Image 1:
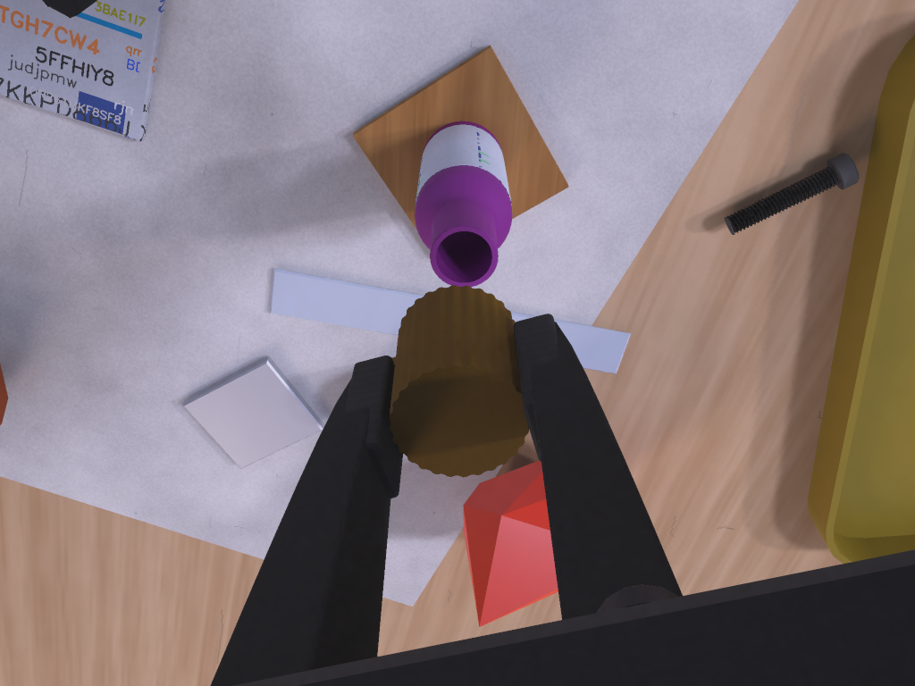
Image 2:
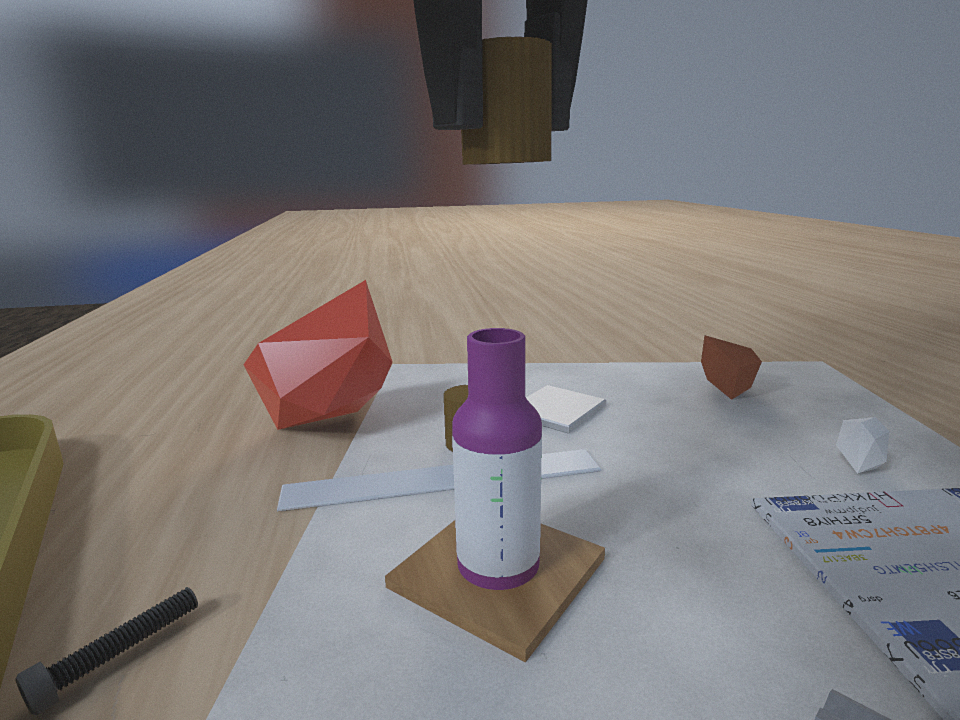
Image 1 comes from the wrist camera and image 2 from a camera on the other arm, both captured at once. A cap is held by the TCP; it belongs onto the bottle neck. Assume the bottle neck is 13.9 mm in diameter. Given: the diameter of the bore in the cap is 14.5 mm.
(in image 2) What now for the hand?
Move the cap 3 mm to the left and 3 mm further from the camera. Then push it straight on.
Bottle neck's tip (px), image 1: (464, 257)
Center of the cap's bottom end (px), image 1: (458, 337)
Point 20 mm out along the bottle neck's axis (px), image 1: (464, 303)
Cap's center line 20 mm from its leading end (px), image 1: (459, 415)
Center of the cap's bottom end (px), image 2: (506, 162)
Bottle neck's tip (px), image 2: (496, 335)
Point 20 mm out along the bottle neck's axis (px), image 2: (495, 250)
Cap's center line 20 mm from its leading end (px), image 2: (504, 57)
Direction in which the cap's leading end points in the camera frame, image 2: [0.04, 0.95, 0.31]
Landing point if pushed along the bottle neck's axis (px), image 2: (507, 338)
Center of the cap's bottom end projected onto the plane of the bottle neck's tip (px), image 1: (458, 241)
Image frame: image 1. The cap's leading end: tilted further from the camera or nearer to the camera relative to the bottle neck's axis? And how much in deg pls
Nearer, 1°
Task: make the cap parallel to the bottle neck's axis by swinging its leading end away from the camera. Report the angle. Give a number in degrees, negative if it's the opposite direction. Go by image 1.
1
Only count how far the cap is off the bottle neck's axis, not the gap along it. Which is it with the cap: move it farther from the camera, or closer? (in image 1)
Move it farther from the camera, 4 mm.
